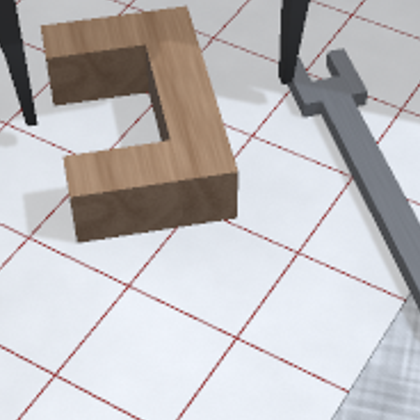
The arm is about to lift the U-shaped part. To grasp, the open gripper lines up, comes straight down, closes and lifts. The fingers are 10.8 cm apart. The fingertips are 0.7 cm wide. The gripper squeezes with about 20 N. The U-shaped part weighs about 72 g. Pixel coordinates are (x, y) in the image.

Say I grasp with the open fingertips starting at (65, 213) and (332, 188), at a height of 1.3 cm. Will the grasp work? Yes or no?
No
